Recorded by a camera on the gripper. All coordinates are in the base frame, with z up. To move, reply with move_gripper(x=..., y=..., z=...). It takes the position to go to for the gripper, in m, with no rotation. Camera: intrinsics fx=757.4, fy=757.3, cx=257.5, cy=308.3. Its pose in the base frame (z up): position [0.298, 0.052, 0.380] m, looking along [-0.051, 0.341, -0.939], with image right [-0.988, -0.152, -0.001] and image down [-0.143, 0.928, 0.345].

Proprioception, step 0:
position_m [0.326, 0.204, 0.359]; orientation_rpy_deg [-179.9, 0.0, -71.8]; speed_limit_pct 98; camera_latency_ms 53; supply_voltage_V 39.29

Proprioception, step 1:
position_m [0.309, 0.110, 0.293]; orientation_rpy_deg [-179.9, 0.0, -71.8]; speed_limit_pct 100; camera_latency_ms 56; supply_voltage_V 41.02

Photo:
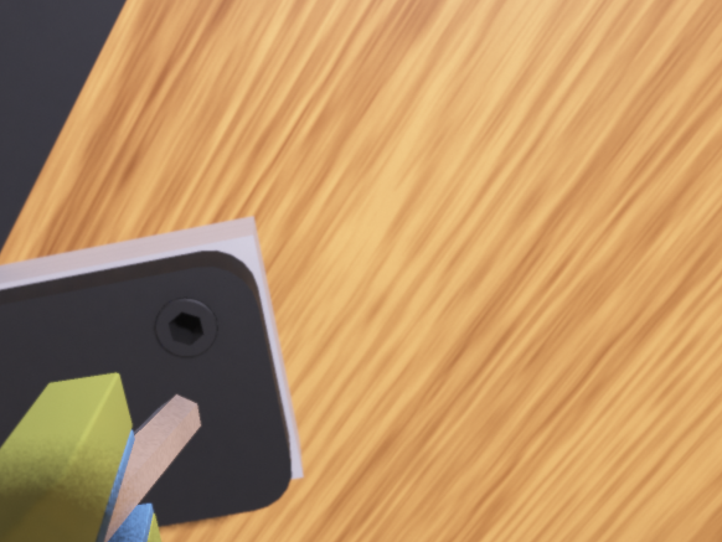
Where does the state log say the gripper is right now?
[0.309, 0.110, 0.293]
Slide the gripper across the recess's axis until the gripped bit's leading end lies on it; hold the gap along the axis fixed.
move_gripper(x=0.312, y=0.109, z=0.293)
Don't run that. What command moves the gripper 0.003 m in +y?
move_gripper(x=0.309, y=0.113, z=0.293)
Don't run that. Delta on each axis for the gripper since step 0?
[-0.017, -0.094, -0.066]
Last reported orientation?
[-179.9, 0.0, -71.8]
